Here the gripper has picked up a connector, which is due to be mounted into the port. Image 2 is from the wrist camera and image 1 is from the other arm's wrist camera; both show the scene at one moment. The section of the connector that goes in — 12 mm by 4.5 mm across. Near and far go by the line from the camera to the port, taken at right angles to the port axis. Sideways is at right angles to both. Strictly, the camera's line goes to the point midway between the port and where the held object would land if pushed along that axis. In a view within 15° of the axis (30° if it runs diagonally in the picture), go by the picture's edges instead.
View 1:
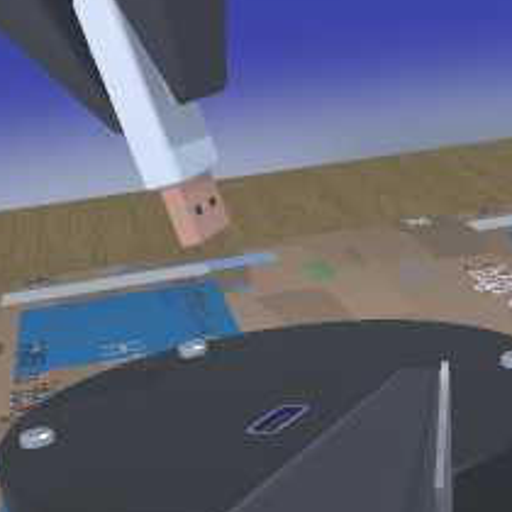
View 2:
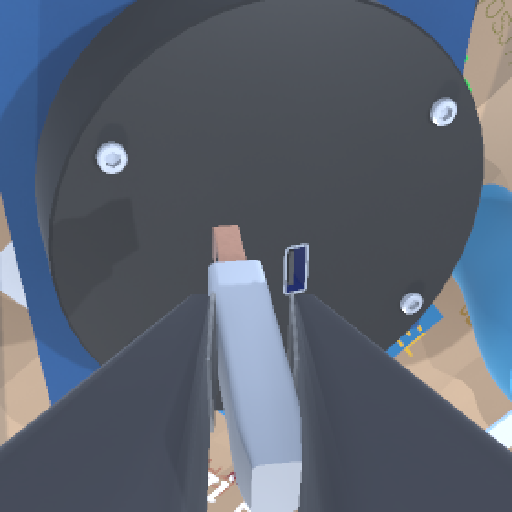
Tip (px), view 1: (207, 235)
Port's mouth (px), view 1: (277, 419)
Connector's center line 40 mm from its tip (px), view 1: (127, 31)
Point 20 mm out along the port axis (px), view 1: (260, 312)
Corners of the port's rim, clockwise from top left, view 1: (248, 430), (283, 406), (306, 407), (272, 432)
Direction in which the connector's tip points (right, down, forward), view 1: [0.28, 0.88, 0.39]
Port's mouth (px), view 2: (296, 269)
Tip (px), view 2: (225, 252)
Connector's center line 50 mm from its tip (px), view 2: (273, 473)
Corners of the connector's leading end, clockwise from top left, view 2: (212, 225), (237, 224), (237, 277), (213, 279)
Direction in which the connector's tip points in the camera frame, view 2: [-0.15, -0.69, 0.71]
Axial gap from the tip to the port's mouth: 27.4 mm
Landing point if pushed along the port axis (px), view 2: (186, 187)
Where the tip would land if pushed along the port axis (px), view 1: (230, 368)
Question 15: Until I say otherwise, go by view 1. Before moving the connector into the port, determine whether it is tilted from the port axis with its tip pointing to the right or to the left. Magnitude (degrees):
Right, 11.1°
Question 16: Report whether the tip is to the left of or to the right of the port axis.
Left
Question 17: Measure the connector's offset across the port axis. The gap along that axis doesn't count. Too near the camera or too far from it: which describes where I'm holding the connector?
Too far from it.
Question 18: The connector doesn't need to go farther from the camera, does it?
No, it doesn't.
